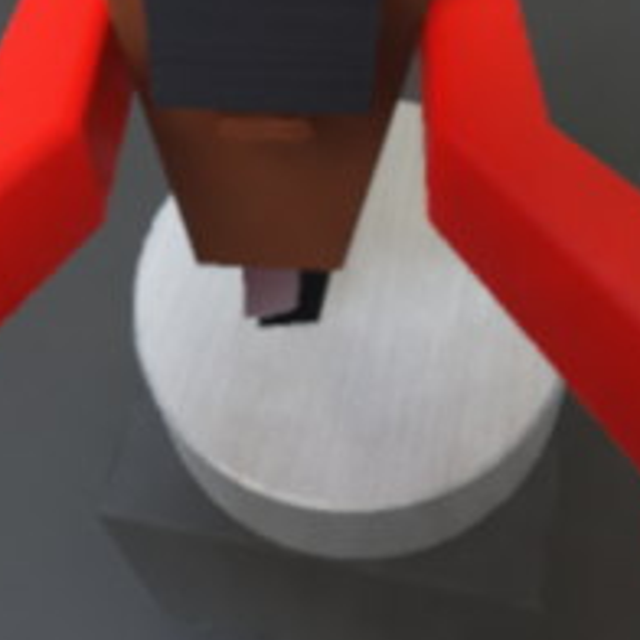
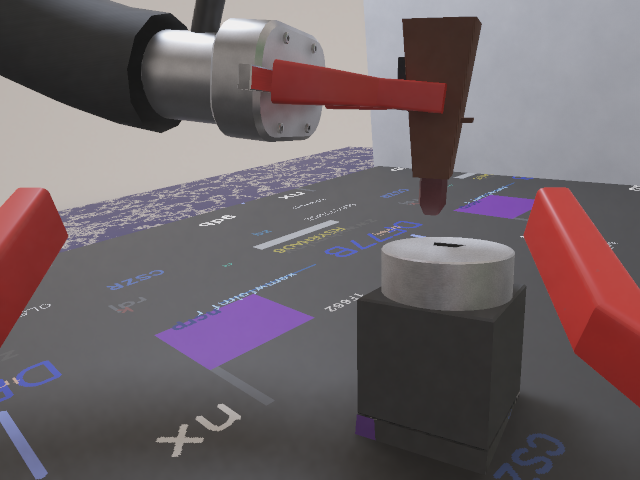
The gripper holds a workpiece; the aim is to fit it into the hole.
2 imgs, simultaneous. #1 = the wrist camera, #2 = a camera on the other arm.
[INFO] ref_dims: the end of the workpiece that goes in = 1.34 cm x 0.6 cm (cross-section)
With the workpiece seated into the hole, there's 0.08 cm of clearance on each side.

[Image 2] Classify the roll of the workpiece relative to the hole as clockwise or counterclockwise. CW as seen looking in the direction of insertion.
Counterclockwise
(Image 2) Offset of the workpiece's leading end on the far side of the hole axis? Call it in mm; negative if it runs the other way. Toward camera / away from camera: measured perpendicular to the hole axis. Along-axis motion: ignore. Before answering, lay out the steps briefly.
Image 2: tip at [430, 214], hole at [447, 245]
Image 1: tip at [273, 290], hole at [300, 279]
Let g be the gap along the axis, d the offset away from image 2's camera, and s the offset to the right in image 2
s ≈ -8.5 mm
In image 2 it looks 14.7 mm out along the axis: 0.98 g + 0.19 d = 14.7
In image 1 it looks -3.4 mm across the axis (right is positive): -1.0 d + 0.04 s = -3.4
Solving: g = 14.4 mm, d = 3.1 mm
Final answer: +3.1
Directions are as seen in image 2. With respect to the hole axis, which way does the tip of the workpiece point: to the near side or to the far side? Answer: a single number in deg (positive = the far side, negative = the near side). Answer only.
+6
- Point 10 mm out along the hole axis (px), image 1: [294, 242]
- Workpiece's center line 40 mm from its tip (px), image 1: [275, 73]
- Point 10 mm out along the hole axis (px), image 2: [448, 224]
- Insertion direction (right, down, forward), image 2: [0.01, 0.98, 0.19]
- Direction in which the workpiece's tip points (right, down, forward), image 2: [-0.01, 0.96, 0.30]
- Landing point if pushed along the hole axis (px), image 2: [429, 243]
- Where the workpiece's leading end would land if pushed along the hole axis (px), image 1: [283, 341]
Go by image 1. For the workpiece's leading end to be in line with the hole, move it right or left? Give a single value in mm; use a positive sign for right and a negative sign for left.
+3.6
